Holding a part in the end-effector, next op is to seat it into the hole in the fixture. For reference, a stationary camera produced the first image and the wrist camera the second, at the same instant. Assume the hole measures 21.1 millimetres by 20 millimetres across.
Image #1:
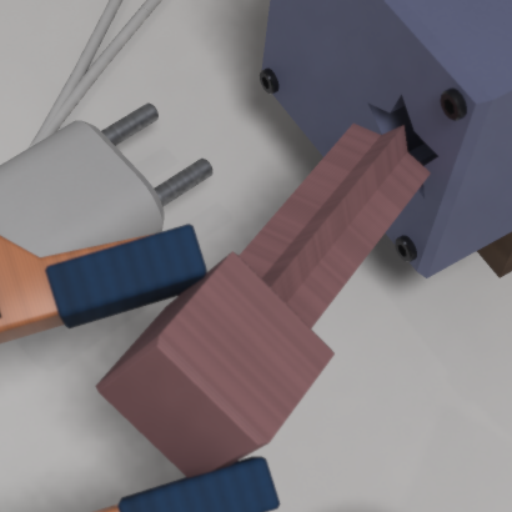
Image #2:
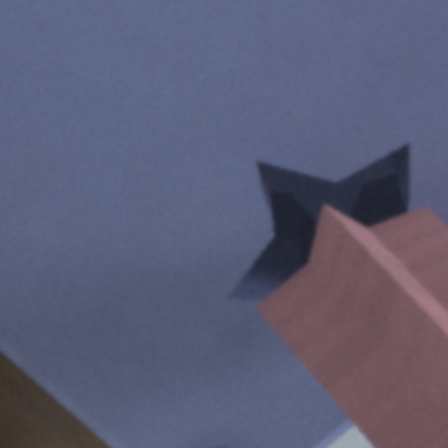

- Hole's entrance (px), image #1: (402, 143)
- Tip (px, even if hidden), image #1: (388, 156)
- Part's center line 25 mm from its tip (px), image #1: (324, 234)
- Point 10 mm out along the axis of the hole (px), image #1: (358, 166)
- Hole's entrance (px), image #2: (343, 247)
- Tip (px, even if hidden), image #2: (345, 273)
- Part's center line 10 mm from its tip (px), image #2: (405, 339)
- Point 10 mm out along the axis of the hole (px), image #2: (353, 298)
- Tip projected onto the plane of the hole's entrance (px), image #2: (342, 256)
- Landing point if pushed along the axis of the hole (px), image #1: (403, 148)

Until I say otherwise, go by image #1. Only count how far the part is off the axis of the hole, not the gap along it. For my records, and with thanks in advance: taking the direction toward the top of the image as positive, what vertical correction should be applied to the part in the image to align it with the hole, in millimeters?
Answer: +0.8 mm

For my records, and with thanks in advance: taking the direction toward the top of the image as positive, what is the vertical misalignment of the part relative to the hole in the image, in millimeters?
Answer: -0.8 mm

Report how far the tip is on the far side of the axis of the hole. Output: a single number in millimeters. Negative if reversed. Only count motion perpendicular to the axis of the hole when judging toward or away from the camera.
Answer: 0.3

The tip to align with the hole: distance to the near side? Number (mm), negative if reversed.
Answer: 0.3

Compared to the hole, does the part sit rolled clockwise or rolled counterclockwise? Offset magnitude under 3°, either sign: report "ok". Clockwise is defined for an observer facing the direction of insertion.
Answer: Clockwise

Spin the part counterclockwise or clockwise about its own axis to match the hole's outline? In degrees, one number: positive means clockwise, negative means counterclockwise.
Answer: -22

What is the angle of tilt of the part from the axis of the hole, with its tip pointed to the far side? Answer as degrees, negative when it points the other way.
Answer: 22

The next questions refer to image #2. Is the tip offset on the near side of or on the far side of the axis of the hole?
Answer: Far side

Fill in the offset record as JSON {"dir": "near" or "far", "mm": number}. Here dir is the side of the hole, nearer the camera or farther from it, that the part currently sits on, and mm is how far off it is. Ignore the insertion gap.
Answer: {"dir": "far", "mm": 0.8}
